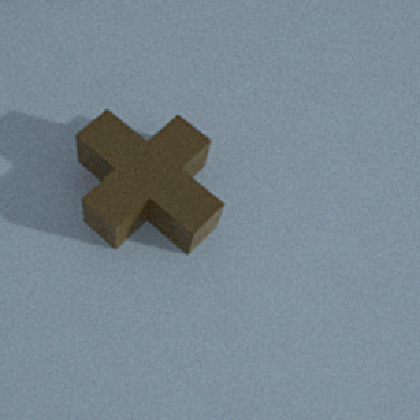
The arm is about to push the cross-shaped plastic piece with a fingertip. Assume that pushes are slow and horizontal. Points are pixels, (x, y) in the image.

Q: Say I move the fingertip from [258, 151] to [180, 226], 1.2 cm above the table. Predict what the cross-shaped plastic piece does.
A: It slides, and turns clockwise by about 35° (seen from above).
